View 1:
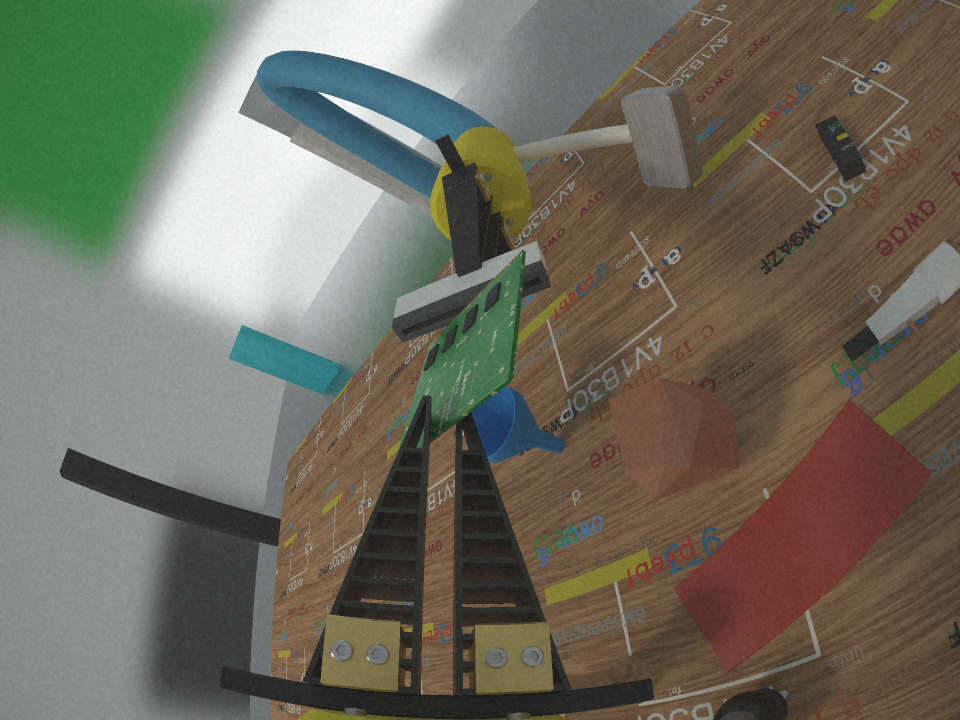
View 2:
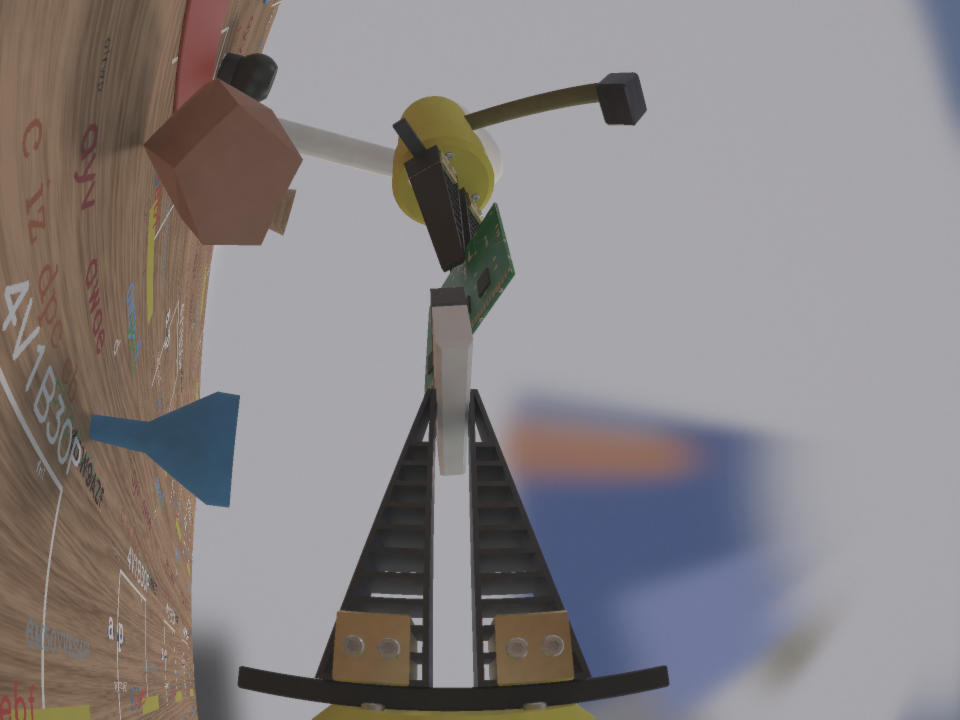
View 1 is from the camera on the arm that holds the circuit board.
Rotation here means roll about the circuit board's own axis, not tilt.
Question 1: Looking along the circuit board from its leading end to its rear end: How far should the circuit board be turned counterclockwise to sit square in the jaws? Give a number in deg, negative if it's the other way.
-32
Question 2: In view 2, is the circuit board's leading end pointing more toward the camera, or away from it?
toward
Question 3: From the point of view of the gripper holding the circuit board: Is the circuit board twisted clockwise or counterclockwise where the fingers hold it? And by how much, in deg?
32 degrees clockwise
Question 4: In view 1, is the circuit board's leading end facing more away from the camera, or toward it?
away
